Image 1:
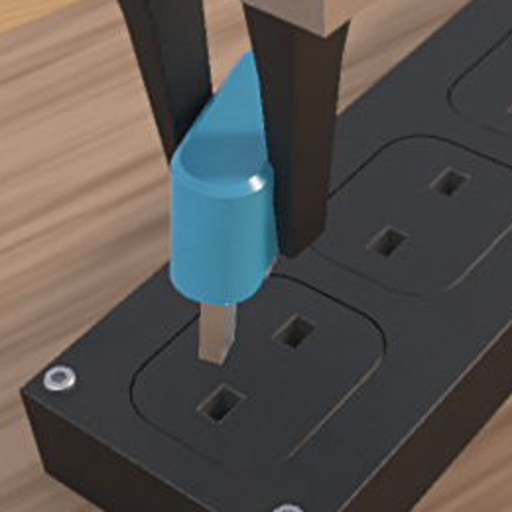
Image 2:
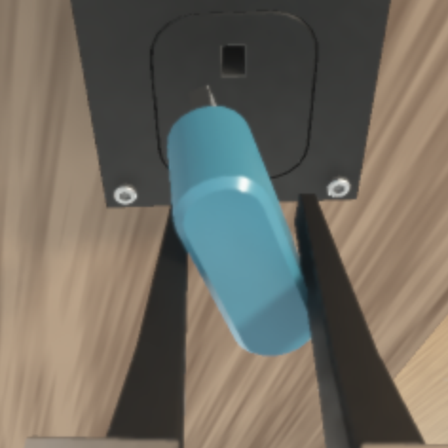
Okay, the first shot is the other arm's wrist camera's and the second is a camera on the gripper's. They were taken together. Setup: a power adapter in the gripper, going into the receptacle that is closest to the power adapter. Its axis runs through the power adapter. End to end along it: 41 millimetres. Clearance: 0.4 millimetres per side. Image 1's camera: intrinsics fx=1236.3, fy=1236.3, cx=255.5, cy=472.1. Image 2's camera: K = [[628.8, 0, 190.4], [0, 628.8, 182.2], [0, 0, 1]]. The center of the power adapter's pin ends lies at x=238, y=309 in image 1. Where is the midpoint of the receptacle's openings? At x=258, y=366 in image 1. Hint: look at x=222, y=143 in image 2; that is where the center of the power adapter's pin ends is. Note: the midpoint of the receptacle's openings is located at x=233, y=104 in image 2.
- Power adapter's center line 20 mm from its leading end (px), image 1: x=244, y=220
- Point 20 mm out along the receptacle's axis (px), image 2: x=239, y=160
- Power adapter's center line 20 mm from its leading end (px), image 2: x=234, y=200
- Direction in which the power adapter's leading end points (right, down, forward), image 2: [-0.07, -0.57, 0.82]
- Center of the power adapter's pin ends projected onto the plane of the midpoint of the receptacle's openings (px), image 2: x=219, y=107
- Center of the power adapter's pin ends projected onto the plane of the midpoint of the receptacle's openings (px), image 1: x=243, y=361

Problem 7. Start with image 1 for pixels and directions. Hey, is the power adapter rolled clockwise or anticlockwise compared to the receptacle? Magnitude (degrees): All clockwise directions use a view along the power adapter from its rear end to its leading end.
19° anticlockwise

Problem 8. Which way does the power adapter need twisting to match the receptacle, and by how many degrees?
Clockwise, 19°

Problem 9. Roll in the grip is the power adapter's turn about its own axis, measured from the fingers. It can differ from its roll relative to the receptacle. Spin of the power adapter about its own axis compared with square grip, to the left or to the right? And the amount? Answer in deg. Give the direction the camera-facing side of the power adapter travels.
22° right

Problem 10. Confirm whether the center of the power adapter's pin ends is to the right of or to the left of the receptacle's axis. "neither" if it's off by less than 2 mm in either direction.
Left

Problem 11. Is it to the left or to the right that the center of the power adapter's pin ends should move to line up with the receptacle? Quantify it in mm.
3 mm right

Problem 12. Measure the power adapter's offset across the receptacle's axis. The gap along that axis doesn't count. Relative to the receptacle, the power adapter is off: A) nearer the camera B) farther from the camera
B

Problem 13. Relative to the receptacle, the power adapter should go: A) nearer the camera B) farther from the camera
A
